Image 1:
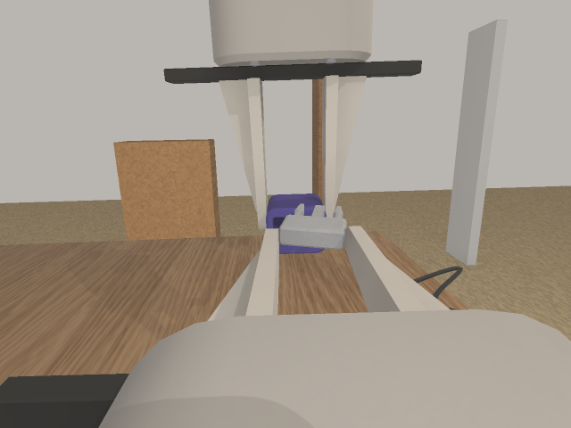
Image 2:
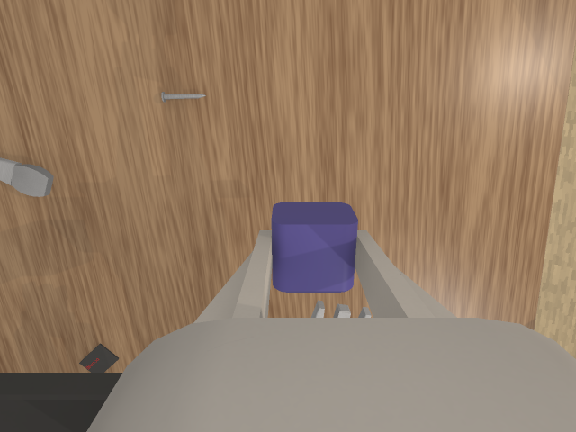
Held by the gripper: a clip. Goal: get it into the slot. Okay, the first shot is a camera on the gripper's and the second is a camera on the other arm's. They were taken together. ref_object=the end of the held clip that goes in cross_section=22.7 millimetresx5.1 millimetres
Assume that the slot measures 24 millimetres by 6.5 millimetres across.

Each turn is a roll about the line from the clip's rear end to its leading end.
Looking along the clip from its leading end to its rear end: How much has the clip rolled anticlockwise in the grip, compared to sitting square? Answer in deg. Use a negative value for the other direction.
2
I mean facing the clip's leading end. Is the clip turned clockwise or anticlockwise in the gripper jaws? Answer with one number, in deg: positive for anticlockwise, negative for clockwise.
2
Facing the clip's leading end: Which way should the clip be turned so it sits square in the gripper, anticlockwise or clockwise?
clockwise
